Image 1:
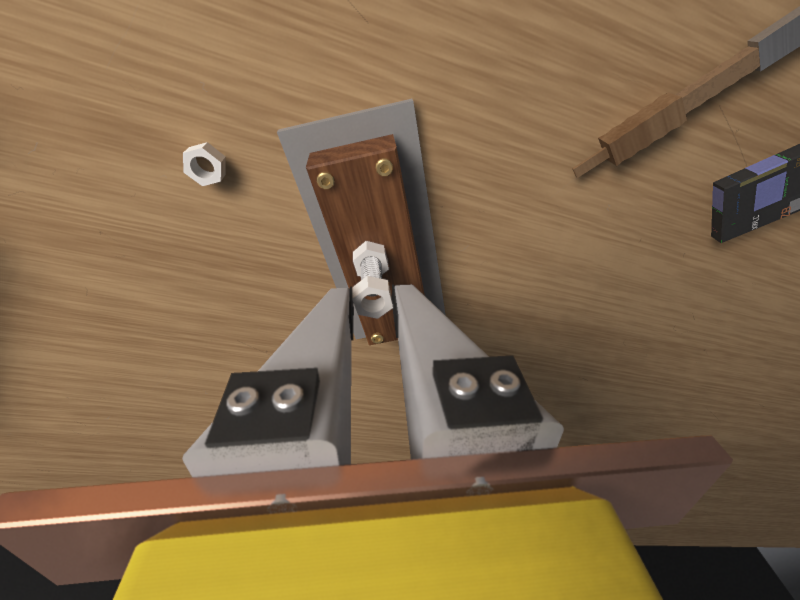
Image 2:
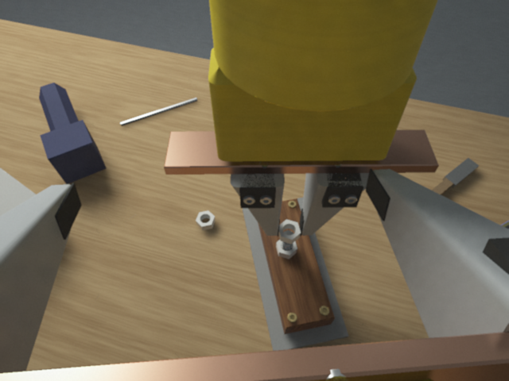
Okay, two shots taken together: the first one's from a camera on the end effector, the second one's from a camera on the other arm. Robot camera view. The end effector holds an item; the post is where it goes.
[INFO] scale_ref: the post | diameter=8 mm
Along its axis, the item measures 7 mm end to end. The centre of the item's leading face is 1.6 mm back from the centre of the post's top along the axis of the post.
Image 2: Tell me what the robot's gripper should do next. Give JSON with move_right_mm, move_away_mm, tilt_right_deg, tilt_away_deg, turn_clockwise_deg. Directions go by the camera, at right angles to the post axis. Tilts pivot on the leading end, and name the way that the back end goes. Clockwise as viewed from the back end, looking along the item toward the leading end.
{"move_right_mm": 0.0, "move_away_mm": 0.0, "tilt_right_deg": 0, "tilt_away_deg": 0, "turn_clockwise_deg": 0}
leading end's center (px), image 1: (372, 291)
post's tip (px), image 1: (372, 288)
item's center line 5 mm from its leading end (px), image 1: (372, 300)
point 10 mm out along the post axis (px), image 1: (373, 306)
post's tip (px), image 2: (288, 235)
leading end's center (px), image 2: (288, 234)
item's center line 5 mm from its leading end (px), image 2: (289, 230)
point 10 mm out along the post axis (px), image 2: (289, 228)
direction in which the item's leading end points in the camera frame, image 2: [0.01, 0.55, 0.83]
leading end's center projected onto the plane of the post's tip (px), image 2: (288, 235)
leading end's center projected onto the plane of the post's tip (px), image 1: (372, 288)
